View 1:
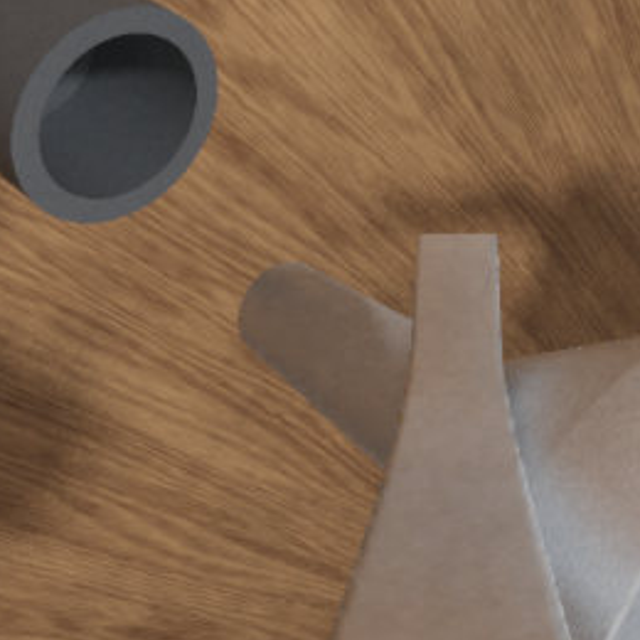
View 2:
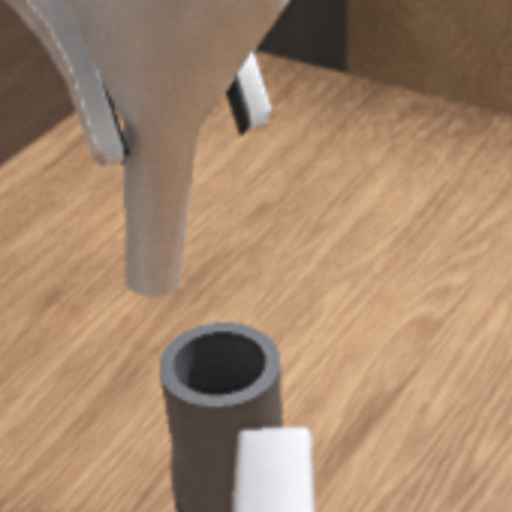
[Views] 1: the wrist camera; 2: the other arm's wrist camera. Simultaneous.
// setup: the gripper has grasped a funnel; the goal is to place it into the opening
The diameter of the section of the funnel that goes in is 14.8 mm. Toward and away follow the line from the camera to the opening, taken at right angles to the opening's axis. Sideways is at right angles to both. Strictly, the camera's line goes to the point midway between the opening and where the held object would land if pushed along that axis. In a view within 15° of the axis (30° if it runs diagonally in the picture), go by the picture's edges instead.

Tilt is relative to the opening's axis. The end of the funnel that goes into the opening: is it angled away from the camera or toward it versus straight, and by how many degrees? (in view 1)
Away from the camera, 15°

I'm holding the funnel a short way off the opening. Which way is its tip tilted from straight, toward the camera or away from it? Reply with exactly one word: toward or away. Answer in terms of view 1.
away

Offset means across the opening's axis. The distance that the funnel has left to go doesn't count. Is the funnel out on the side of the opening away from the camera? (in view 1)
Yes

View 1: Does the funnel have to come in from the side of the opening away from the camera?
Yes

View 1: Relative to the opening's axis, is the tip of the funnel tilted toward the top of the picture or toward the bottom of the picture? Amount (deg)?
2 degrees down

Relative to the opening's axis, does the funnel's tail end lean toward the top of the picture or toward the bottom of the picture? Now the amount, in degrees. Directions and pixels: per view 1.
2 degrees up
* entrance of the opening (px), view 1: (122, 117)
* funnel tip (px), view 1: (282, 309)
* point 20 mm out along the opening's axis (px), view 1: (218, 183)
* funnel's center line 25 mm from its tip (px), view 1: (406, 395)
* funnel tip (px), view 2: (152, 283)
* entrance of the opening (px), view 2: (219, 362)
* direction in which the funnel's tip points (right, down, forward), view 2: [-0.13, 0.82, 0.56]
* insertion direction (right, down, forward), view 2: [0.03, 0.68, 0.73]
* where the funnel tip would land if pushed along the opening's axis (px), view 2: (167, 381)
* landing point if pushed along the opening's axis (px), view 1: (139, 202)
